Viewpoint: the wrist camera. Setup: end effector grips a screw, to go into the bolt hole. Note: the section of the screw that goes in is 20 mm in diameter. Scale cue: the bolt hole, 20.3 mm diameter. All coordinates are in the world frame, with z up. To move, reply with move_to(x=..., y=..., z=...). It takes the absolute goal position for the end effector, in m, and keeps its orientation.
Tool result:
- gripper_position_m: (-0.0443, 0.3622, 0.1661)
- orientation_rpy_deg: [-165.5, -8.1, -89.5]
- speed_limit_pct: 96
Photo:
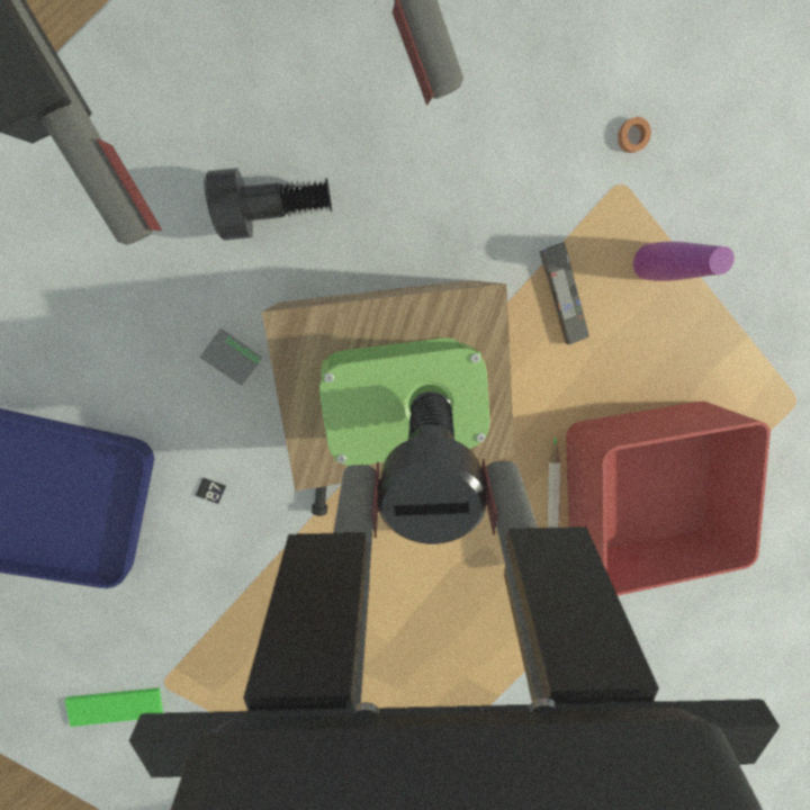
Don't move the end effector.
move_to(x=-0.0443, y=0.3622, z=0.1661)
